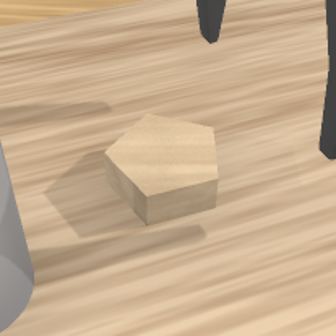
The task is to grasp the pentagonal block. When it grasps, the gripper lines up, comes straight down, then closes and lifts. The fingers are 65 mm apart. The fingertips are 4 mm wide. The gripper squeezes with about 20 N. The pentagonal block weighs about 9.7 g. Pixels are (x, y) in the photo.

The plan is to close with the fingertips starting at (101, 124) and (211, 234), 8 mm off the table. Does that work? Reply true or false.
true
